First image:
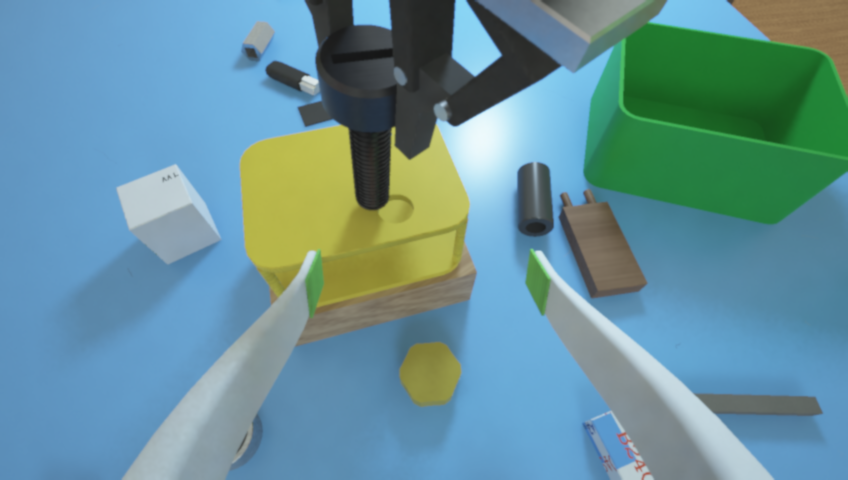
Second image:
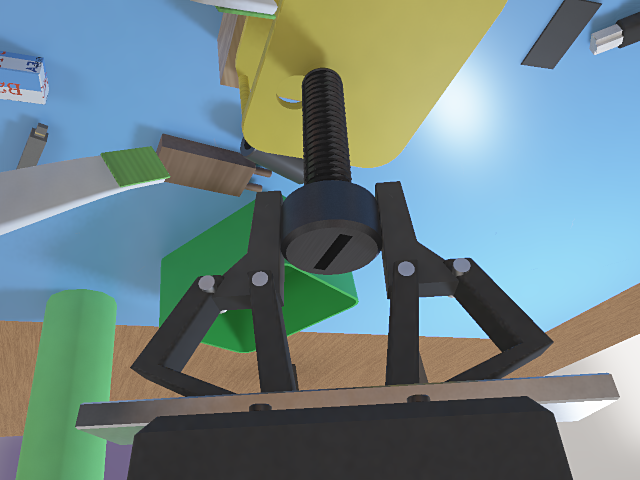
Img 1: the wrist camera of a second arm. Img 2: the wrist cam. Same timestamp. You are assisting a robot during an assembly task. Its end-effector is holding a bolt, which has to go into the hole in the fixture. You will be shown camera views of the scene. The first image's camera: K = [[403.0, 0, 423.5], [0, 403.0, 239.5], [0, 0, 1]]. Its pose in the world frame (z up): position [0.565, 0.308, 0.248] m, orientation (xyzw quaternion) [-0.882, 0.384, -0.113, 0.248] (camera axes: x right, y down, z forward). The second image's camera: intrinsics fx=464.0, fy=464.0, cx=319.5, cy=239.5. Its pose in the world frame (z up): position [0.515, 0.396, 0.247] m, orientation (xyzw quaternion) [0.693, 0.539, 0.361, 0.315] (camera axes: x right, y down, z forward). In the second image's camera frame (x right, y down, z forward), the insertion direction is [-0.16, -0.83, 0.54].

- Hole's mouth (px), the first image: (395, 208)
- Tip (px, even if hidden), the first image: (372, 196)
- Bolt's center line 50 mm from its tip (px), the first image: (369, 118)
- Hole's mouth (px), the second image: (296, 93)
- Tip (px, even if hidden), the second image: (322, 83)
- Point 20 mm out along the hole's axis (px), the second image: (303, 127)
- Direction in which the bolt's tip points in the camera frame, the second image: [-0.04, -0.84, 0.54]
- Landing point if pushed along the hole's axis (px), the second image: (320, 77)
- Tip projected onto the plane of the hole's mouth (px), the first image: (373, 201)
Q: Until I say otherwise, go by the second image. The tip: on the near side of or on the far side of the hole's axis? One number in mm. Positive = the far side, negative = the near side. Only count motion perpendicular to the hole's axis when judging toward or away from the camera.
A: -4.4
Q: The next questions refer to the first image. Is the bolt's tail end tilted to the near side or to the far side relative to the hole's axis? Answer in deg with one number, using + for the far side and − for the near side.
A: -5.9
